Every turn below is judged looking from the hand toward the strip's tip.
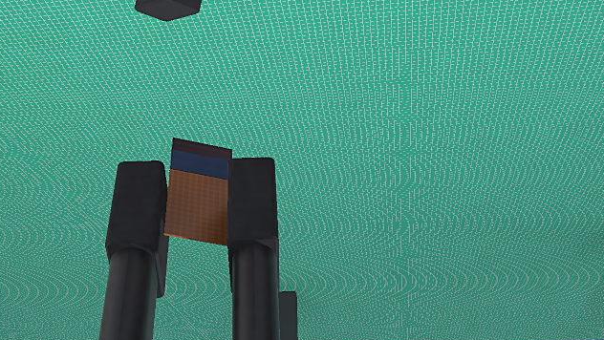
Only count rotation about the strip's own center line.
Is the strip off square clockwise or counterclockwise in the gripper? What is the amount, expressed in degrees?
17.7° clockwise

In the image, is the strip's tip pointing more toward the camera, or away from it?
away
